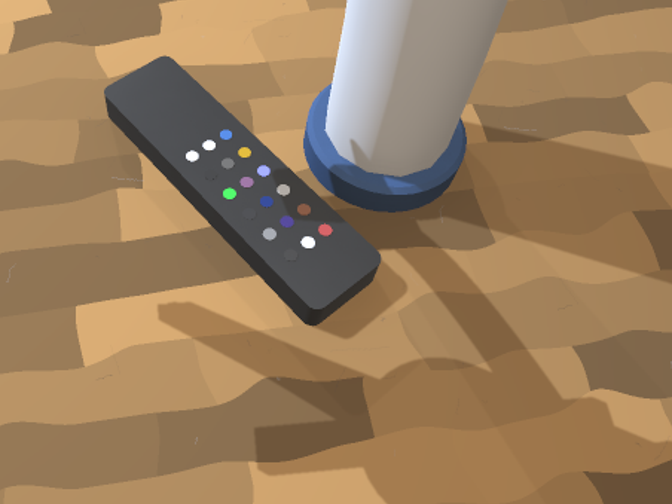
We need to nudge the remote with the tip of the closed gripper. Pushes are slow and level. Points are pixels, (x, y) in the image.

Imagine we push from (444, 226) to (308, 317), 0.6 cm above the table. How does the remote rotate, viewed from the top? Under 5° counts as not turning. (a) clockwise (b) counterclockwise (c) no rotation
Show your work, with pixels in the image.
In the image, it goes mostly left.
The center of mass is at (231, 178).
The push's line passes below the center of mass.
Pushing left, below the center of mass, turns it clockwise.
Answer: a
